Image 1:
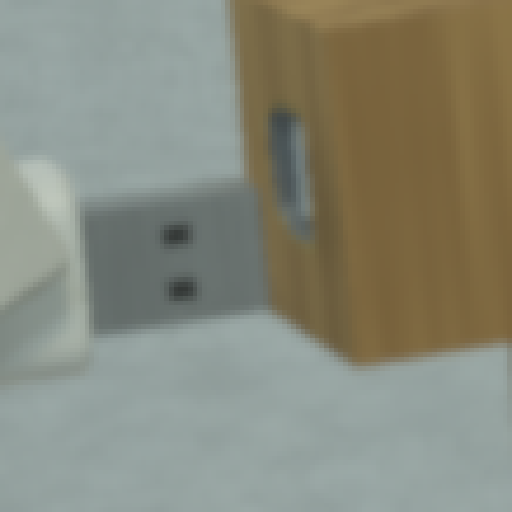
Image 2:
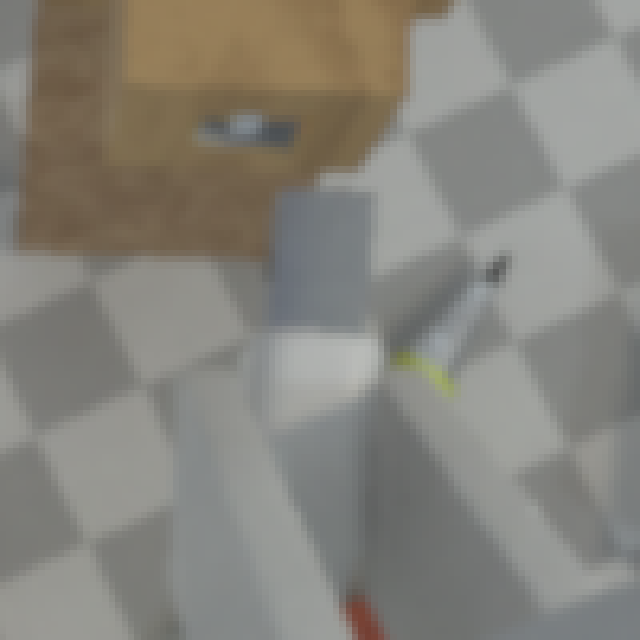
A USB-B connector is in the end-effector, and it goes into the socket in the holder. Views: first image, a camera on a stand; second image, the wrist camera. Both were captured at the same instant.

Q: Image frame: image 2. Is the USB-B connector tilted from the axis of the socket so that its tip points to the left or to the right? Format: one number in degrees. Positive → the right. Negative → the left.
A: +4
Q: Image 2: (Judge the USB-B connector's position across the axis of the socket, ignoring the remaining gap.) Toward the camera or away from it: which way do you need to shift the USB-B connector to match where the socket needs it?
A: Toward
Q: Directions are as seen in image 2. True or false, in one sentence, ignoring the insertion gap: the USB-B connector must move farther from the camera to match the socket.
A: False, it must not move farther from the camera.
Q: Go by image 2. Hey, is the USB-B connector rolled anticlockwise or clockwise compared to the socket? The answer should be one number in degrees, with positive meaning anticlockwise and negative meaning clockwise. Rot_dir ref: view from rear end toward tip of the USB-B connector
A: 0
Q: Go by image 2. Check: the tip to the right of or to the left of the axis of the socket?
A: right
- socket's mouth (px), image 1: [289, 171]
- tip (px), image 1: [253, 238]
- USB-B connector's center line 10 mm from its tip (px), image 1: [101, 260]
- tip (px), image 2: [321, 200]
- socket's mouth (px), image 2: [247, 132]
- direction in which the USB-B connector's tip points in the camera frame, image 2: [0.10, -0.99, 0.12]
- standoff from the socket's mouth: 5 mm
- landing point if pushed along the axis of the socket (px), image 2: [322, 143]
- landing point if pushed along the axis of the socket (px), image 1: [323, 227]
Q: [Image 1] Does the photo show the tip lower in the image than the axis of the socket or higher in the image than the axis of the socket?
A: lower
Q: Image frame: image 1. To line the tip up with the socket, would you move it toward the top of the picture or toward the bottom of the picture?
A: up
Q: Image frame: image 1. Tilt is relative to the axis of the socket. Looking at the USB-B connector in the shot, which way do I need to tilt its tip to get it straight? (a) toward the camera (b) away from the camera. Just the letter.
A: b
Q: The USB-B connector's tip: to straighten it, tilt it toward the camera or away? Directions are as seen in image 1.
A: Away, by 4°.
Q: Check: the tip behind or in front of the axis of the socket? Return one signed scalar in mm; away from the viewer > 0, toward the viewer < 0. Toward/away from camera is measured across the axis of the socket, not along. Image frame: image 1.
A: -6
